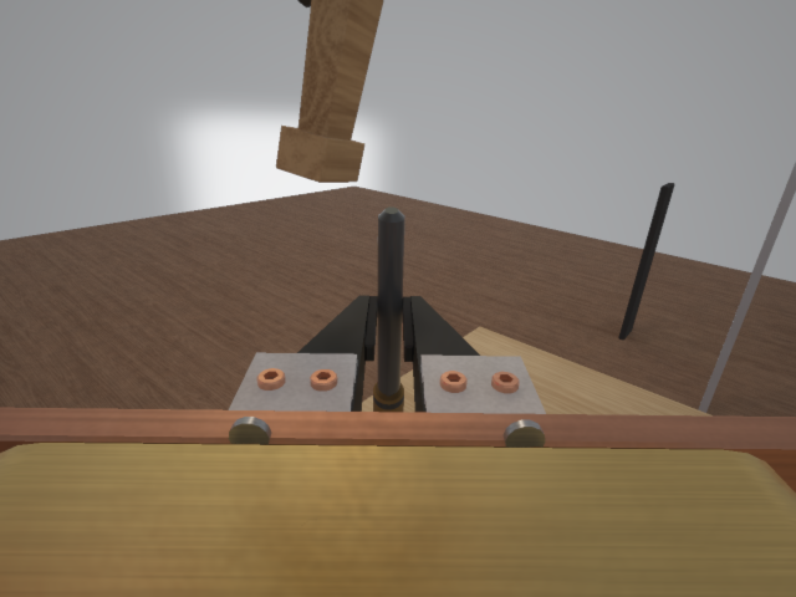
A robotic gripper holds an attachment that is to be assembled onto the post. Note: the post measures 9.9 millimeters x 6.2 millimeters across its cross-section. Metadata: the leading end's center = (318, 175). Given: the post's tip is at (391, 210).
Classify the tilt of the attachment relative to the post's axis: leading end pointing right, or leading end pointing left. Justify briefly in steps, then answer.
Leading end at (318, 175)
30 mm back along its center line: (344, 20)
If it were straight, that would be at (310, 14)
The difference has a component of 34.1 px right
At about 5.26 px/mm, that's 34.1 / 5.26 = 6.5 mm
Its rear end leans asin(6.5 / 30) = 13° that way, so its leading end points left
Answer: left
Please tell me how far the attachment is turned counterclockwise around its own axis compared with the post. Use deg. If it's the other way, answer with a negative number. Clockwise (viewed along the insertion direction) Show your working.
Across its leading end, its midline runs from (296, 168) to (340, 183)
Matched to the post, that would run from (291, 169) to (345, 182)
So it's rolled about 27° clockwise
Answer: -27
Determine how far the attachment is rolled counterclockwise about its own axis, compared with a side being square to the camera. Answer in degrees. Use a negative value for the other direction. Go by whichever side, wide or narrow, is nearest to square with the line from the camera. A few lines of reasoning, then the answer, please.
Across its leading end, its midline runs from (296, 168) to (340, 183)
Square to the camera, that would run from (290, 169) to (345, 181)
So it's rolled about 34° clockwise
Answer: -34
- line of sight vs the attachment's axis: 82 degrees
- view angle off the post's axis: 76 degrees
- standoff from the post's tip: 7.5 mm
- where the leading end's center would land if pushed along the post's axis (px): (320, 209)
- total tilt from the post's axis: 13 degrees
